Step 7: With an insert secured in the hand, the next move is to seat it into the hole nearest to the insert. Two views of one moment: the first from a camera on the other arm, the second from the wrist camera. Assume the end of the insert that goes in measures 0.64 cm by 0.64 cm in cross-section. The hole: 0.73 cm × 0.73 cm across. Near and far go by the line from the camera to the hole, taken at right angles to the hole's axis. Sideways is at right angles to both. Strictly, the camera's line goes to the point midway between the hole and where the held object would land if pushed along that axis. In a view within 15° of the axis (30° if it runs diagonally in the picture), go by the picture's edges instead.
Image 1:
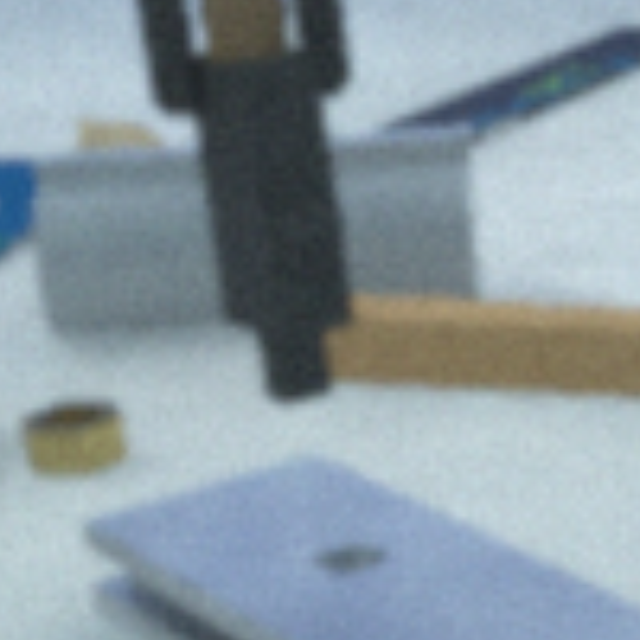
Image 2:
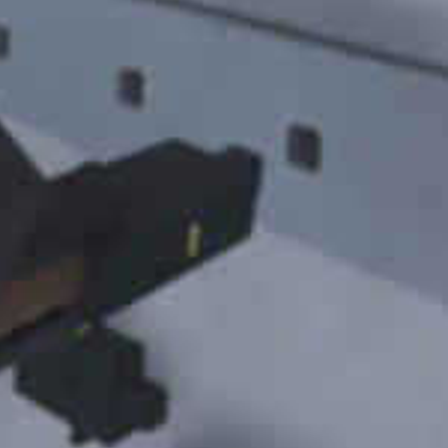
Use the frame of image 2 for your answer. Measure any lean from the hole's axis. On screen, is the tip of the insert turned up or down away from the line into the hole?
up

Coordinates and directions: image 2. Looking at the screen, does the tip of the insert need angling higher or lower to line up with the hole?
Lower

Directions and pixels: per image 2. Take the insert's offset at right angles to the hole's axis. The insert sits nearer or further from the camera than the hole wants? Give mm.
Nearer, 4.3 mm.

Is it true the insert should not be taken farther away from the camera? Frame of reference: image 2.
No

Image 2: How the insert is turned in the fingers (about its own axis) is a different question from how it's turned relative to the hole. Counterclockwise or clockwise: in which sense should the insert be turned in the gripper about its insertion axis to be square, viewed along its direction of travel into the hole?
Clockwise

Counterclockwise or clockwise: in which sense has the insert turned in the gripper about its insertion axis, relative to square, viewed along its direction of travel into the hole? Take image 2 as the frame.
Counterclockwise

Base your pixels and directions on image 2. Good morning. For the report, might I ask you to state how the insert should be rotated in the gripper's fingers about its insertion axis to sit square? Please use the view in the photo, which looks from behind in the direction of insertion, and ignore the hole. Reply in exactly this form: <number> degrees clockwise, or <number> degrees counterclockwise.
22.6 degrees clockwise

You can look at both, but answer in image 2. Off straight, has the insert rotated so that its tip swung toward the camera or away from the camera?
Away from the camera

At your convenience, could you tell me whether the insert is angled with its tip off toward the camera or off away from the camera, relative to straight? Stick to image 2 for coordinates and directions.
Away

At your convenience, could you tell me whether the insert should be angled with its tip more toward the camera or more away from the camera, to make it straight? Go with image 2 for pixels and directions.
Toward
